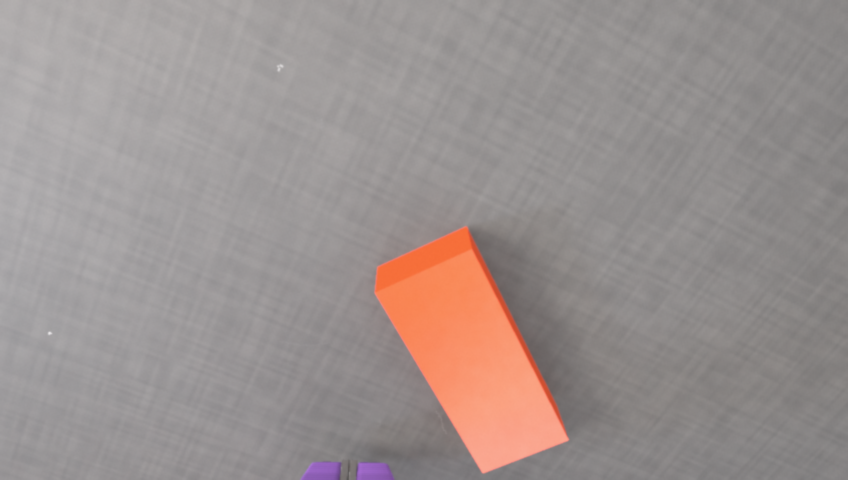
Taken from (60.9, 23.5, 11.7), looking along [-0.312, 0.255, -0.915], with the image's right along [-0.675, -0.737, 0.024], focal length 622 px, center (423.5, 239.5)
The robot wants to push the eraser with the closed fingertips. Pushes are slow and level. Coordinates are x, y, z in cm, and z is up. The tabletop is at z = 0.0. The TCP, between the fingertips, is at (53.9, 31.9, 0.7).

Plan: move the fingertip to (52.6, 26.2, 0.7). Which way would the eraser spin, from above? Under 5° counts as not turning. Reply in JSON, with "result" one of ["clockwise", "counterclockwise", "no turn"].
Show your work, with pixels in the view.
The push goes from (350, 475) to (578, 369).
In the view, it goes mostly right.
The center of mass is at (475, 355).
The push's line passes below the center of mass.
Pushing right, below the center of mass, turns it counterclockwise.
Answer: {"result": "counterclockwise"}
